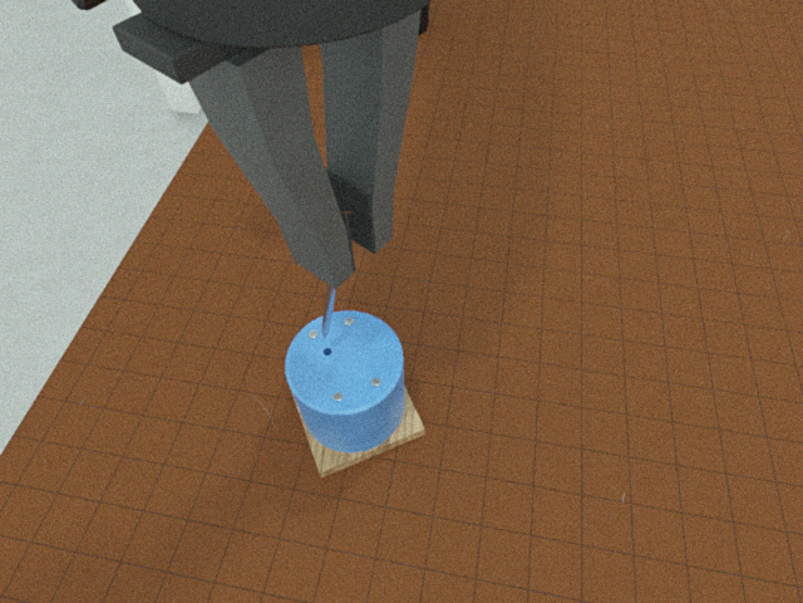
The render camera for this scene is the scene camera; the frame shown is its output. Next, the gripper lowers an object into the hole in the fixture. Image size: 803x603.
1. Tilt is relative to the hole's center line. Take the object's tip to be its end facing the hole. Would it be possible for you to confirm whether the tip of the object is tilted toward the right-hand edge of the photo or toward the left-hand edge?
It is tilted toward the left-hand edge.
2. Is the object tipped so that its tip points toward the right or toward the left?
Its tip points toward the left.
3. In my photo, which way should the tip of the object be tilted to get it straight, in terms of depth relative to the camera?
Away from the camera
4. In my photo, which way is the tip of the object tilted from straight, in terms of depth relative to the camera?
Toward the camera
